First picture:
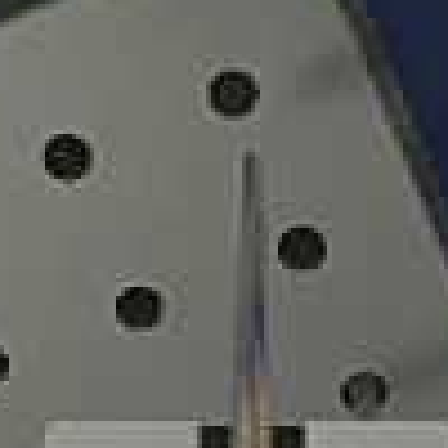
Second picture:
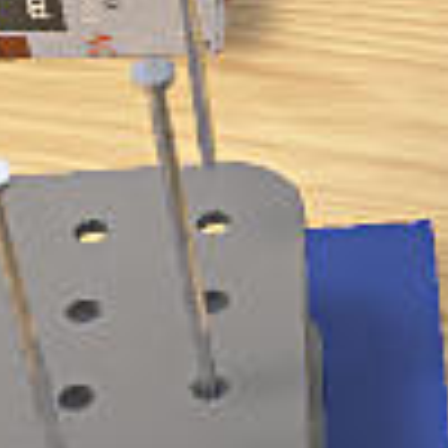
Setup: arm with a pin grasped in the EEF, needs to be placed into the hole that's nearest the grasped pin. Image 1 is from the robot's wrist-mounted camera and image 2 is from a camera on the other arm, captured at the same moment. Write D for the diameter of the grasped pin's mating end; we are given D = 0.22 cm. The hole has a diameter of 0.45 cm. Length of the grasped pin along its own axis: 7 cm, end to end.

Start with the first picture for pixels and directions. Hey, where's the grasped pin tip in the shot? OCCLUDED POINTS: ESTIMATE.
(250,154)
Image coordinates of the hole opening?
(233,94)
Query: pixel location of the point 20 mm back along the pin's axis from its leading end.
(250,255)
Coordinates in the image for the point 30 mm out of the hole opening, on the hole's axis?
(218,234)
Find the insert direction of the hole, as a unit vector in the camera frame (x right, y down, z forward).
[0.03, -0.42, 0.91]
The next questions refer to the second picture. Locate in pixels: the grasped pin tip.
(210,175)
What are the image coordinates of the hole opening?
(213,222)
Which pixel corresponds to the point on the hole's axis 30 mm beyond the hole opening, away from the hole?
(181,27)
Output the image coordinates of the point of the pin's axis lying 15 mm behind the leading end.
(197,77)
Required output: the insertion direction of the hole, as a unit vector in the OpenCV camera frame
[0.01, 0.70, 0.72]
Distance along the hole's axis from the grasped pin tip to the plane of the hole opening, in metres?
0.0094 m
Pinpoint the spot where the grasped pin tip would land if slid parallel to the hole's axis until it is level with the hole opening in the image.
(220,233)
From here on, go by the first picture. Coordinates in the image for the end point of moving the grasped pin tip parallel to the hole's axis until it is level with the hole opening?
(253,114)
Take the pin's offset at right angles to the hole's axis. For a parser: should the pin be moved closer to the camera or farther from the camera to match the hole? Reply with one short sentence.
It should be moved closer to the camera.
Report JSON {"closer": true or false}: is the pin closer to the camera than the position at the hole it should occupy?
{"closer": false}
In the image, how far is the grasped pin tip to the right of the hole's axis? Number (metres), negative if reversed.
0.0019
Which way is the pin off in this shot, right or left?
It's off to the right.
